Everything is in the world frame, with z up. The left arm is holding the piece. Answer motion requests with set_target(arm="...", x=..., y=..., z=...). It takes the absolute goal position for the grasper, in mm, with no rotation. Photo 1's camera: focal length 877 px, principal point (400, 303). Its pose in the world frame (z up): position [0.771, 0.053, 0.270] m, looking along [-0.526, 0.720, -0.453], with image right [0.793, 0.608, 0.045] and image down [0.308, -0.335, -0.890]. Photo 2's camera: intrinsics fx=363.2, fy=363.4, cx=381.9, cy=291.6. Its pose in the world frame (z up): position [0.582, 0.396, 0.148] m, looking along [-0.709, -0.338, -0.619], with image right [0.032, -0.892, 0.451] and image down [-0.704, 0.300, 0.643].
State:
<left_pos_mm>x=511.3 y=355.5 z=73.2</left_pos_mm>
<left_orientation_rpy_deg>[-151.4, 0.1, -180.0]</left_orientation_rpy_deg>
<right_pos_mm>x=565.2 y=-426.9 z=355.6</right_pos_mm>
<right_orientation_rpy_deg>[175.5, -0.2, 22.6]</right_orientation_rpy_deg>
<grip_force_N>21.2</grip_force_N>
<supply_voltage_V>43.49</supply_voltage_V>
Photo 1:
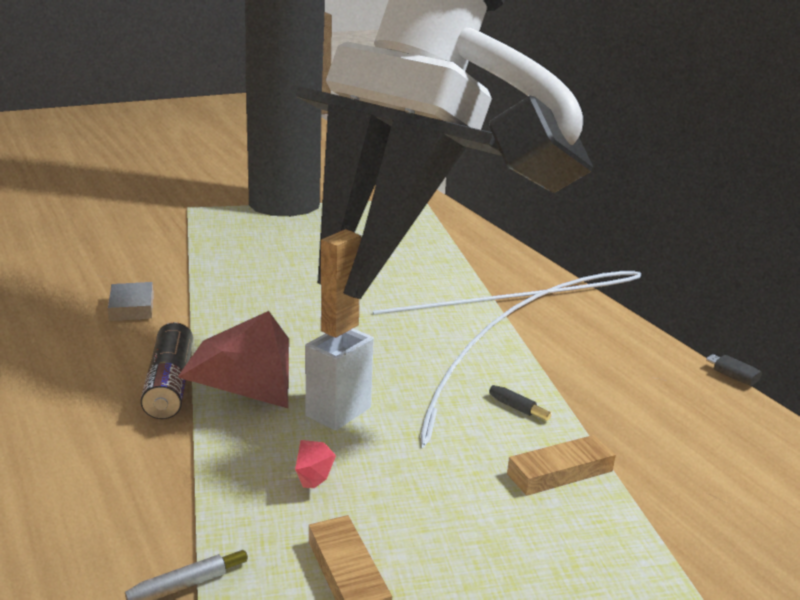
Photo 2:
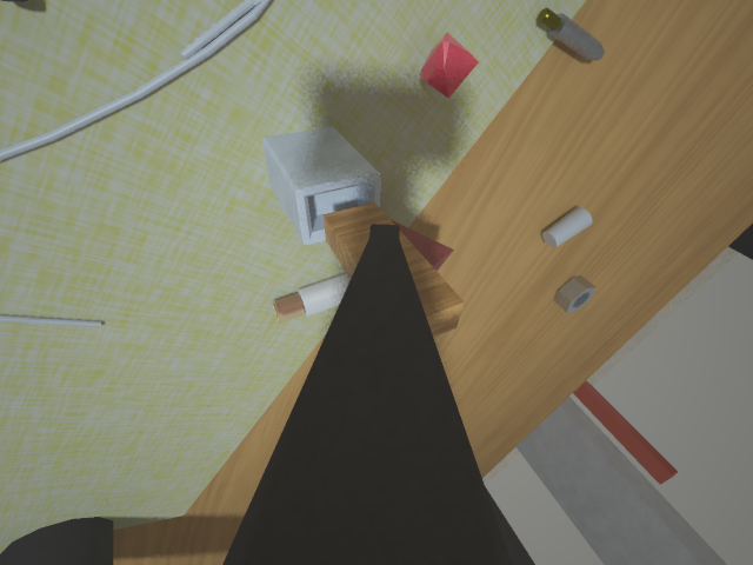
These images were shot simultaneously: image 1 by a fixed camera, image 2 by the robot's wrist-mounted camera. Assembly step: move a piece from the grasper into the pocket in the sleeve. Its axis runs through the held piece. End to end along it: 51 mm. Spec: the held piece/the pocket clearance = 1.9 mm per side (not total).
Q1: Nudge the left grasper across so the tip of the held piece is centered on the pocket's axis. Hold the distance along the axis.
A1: set_target(arm="left", x=511.2, y=355.4, z=73.2)
